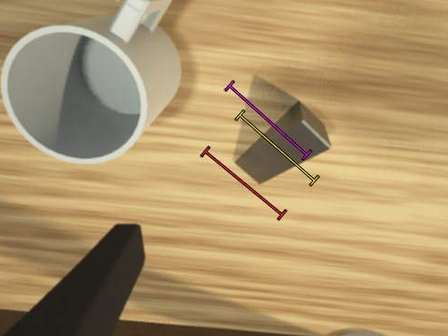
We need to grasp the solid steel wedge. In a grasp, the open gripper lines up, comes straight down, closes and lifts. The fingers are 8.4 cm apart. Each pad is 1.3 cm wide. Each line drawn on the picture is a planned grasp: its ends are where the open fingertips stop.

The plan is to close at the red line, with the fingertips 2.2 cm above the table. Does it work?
No
